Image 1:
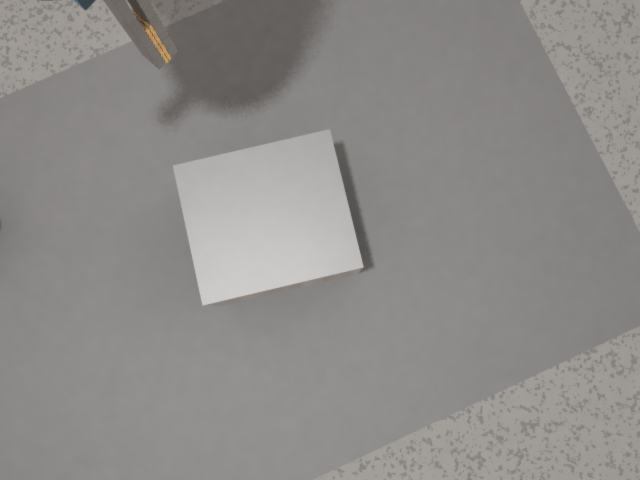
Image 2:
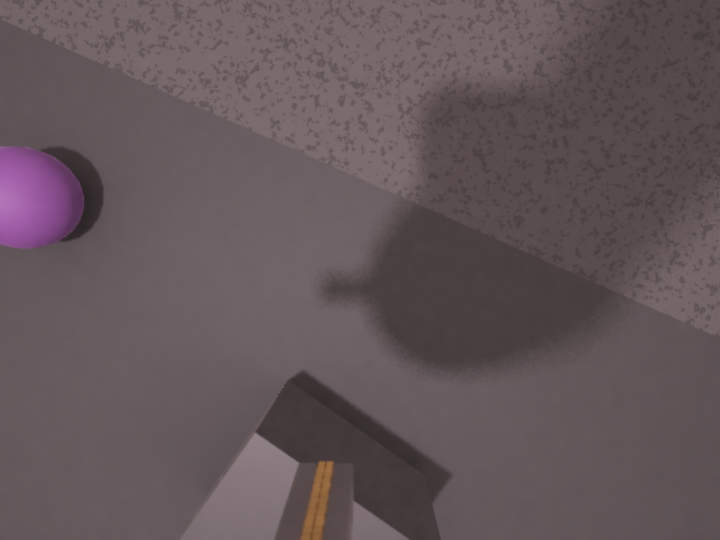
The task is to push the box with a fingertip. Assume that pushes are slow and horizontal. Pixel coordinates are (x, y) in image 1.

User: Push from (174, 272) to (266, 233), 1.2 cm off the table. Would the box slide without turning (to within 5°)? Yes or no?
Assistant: Yes
